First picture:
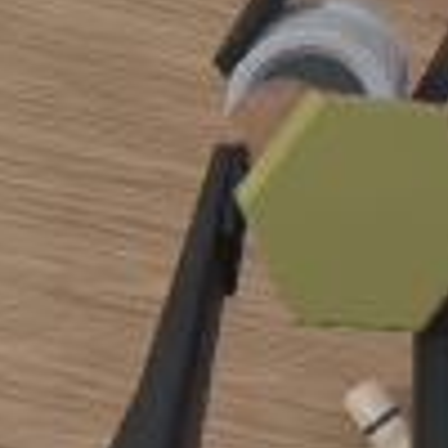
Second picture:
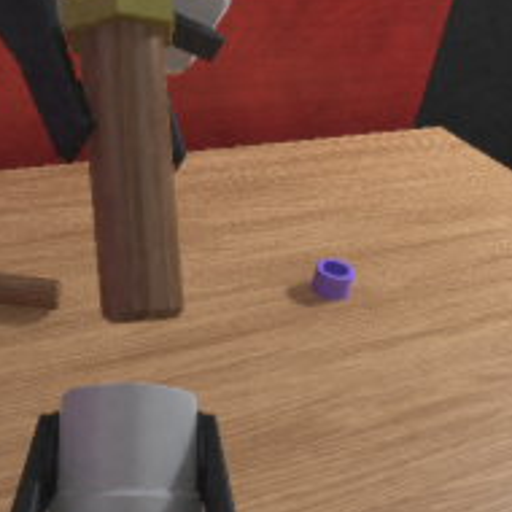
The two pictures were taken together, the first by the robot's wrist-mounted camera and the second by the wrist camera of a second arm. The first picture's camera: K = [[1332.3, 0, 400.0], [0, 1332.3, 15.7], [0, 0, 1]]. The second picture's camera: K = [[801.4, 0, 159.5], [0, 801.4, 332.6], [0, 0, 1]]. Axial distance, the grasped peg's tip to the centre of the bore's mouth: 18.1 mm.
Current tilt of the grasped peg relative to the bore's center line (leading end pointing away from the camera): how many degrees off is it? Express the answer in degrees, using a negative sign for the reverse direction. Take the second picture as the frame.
15

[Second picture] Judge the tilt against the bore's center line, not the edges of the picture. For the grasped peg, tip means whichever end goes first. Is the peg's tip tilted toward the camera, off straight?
No.

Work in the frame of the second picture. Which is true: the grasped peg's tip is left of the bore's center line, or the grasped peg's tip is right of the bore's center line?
right

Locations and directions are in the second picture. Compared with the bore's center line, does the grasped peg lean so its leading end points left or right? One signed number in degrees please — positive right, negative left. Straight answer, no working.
5

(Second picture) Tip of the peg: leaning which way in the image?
Right
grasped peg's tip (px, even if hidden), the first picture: (281, 137)
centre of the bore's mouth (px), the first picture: (311, 114)
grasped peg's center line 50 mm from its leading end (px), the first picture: (334, 183)
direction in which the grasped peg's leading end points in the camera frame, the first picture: [-0.22, -0.02, 0.98]
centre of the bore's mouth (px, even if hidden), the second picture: (128, 397)
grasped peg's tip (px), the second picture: (143, 321)
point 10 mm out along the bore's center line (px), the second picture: (129, 353)
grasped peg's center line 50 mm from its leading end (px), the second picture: (126, 105)
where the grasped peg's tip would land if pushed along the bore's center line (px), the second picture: (143, 398)
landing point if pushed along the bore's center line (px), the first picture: (292, 109)
